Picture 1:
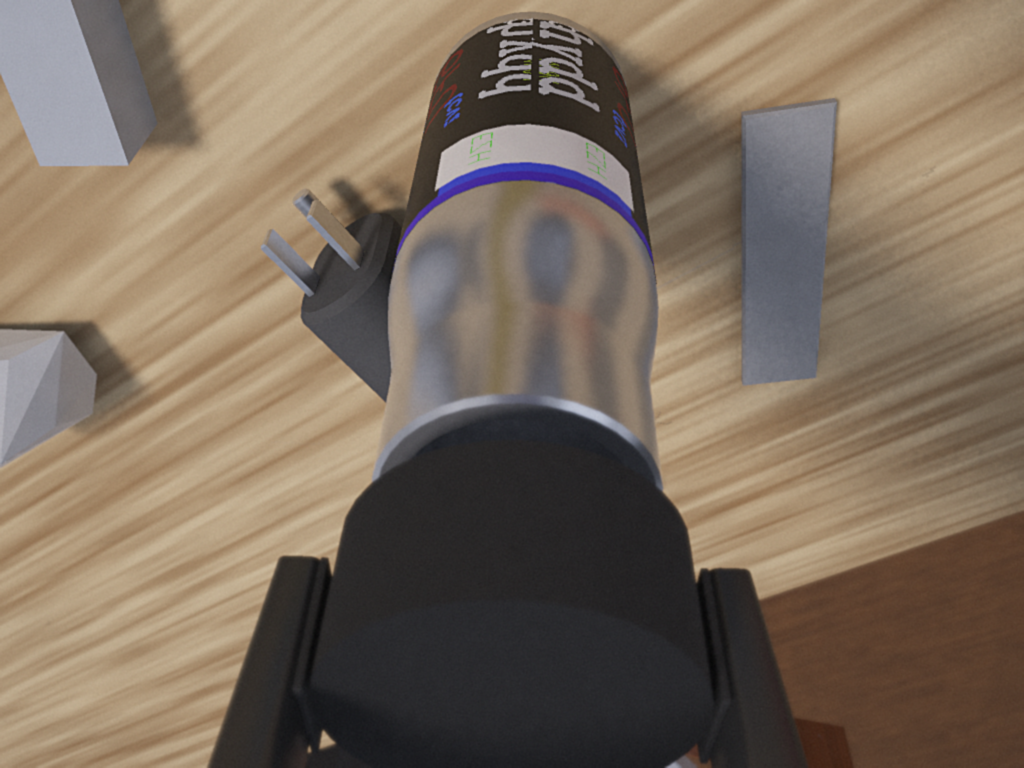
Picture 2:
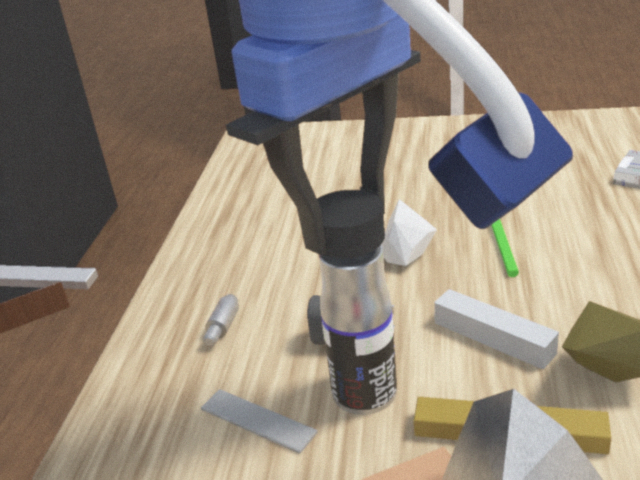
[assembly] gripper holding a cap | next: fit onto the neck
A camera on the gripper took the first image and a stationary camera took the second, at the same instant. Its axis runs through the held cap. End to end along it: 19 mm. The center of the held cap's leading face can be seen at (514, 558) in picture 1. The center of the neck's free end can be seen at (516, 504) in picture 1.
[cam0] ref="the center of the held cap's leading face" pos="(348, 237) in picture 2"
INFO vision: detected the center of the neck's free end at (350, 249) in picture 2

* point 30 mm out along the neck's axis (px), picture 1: (508, 740)
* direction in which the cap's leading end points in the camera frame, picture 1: [0.03, -0.68, 0.73]
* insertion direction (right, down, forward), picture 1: [0.03, -0.68, 0.73]
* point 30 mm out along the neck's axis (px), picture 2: (345, 203)
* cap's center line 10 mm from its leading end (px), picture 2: (346, 222)
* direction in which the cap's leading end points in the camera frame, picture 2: [0.11, 0.84, 0.53]
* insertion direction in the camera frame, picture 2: [0.11, 0.84, 0.53]
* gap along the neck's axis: 7.7 mm
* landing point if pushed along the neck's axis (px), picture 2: (349, 249)
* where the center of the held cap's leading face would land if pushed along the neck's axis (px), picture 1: (516, 507)
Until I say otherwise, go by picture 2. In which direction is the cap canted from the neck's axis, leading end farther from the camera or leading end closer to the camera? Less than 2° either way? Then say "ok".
ok
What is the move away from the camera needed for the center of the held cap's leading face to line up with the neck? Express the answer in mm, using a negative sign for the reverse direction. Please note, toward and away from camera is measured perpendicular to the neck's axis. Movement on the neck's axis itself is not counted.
-0.4
